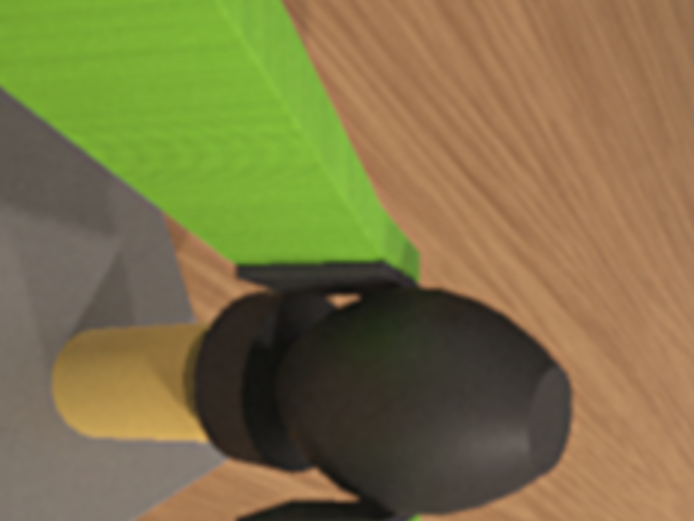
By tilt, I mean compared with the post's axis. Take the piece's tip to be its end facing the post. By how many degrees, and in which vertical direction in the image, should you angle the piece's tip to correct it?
7° down
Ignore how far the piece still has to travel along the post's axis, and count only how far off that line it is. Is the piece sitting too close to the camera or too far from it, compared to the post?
Too close
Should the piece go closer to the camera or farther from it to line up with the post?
Farther
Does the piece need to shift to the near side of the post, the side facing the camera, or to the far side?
far
